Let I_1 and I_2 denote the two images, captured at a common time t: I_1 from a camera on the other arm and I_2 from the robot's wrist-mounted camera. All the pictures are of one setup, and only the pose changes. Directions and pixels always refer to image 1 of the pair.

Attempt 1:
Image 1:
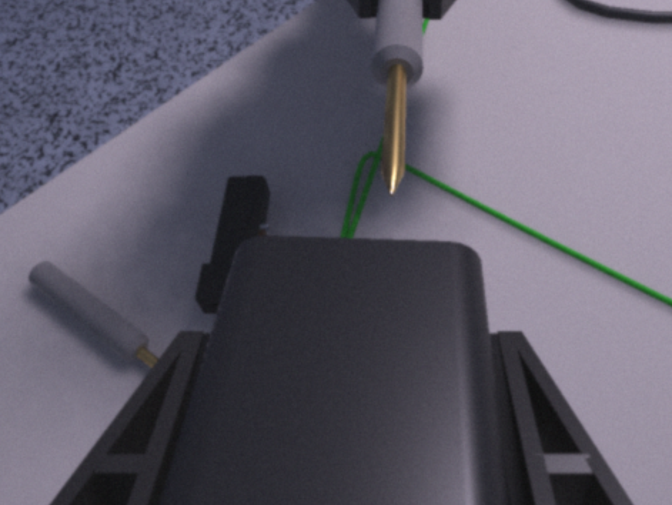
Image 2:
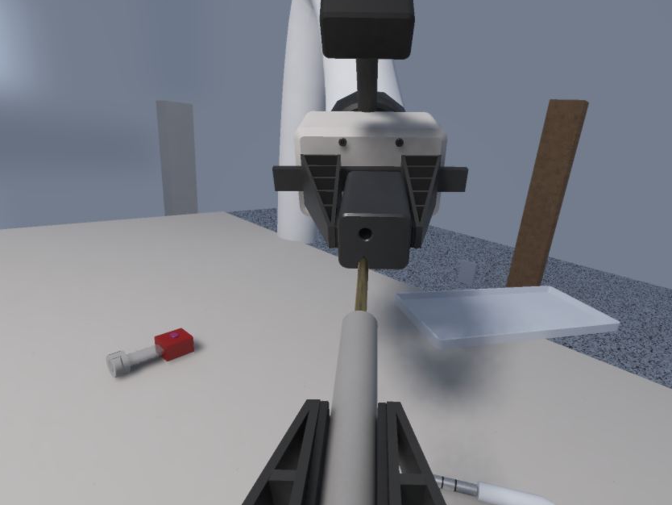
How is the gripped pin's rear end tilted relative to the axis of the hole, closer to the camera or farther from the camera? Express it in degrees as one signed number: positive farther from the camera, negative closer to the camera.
0

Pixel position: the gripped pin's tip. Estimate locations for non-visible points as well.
[391, 194]

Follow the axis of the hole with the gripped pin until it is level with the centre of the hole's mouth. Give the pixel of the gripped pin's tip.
[387, 285]

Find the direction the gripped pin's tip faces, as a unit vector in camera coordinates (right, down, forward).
[-0.04, 0.56, -0.83]

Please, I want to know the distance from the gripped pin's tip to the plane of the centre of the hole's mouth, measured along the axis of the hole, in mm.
18.4 mm

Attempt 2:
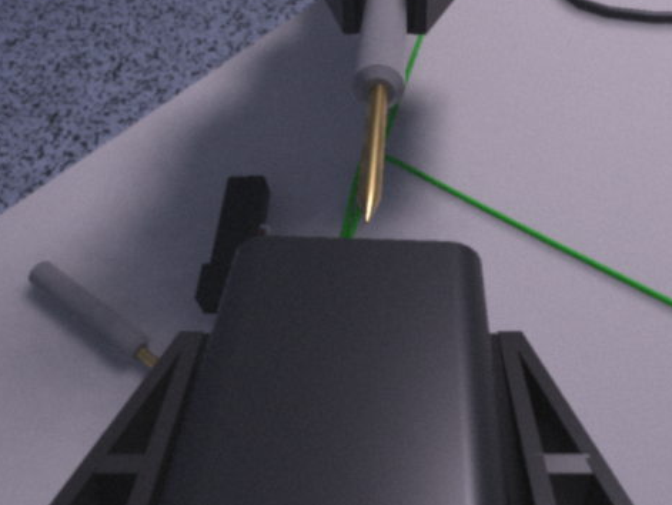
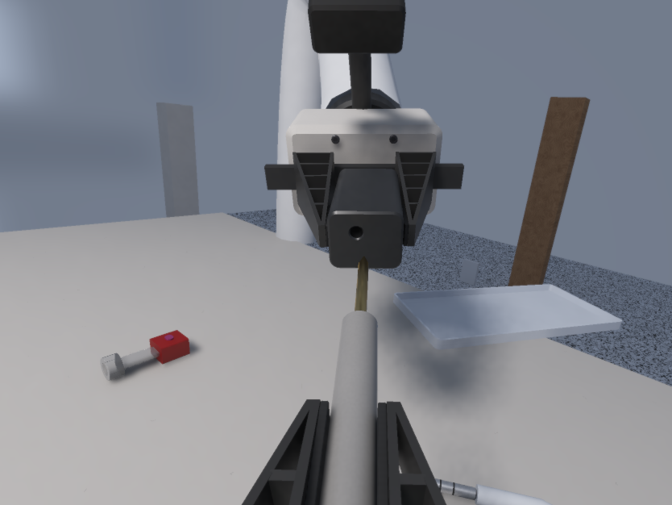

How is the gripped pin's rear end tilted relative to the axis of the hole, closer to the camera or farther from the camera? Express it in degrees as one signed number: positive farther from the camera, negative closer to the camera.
0

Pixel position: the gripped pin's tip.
[366, 222]

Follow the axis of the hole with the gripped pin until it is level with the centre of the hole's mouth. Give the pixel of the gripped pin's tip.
[360, 297]

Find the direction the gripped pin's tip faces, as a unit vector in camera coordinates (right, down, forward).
[-0.04, 0.56, -0.83]

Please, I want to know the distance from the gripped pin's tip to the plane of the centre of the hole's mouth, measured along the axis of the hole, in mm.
14.8 mm
